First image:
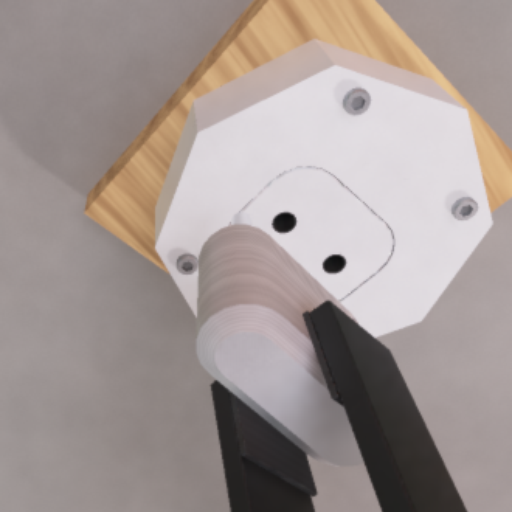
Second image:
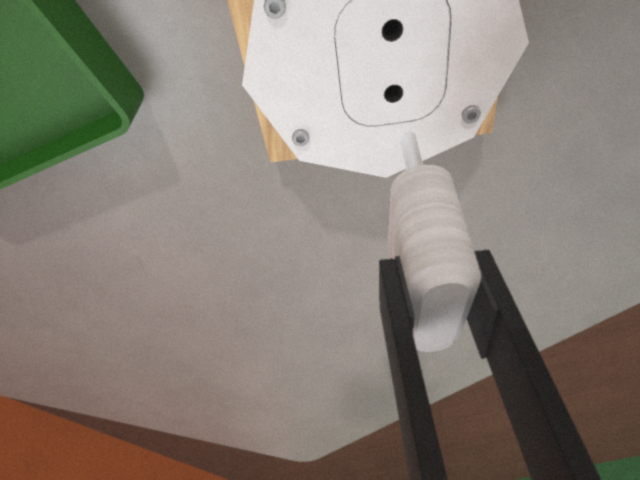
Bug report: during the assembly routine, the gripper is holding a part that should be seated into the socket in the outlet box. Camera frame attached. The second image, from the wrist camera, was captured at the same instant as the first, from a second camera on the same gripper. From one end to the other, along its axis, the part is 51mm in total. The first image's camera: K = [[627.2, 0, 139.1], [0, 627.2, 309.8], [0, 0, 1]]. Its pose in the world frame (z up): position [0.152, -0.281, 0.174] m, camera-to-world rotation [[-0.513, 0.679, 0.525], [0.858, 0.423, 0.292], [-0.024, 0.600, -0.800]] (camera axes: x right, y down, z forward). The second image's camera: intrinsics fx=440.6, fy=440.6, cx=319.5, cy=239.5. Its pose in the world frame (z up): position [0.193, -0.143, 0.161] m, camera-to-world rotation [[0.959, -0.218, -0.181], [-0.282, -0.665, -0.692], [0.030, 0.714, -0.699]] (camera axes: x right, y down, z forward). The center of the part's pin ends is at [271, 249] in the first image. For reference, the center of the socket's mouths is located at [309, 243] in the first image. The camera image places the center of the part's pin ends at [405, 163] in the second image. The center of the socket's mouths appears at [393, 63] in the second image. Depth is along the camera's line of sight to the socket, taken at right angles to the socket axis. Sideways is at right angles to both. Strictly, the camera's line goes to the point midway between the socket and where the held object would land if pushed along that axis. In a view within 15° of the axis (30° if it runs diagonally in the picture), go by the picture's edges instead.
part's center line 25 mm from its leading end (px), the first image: [282, 311]
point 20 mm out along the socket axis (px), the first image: [326, 288]
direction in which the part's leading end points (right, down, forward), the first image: [0.10, -0.53, 0.84]
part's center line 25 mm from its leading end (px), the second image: [419, 230]
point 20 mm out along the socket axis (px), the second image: [404, 97]
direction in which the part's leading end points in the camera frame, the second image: [-0.03, -0.79, 0.62]
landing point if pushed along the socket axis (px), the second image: [393, 121]
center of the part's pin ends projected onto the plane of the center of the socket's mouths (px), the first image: [258, 200]
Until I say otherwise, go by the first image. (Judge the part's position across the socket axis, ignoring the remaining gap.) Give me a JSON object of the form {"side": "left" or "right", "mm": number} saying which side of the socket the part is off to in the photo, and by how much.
{"side": "left", "mm": 8.6}
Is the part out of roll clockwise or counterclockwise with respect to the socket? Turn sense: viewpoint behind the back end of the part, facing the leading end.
clockwise
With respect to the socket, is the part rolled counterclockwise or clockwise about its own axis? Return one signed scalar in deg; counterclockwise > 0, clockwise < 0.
-3
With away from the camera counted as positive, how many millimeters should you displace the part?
17.0 mm
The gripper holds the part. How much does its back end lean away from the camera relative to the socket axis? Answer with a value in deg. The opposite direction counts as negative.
-6
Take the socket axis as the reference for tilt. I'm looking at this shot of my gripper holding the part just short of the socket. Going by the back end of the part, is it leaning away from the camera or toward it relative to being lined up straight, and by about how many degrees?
Toward the camera, 6°
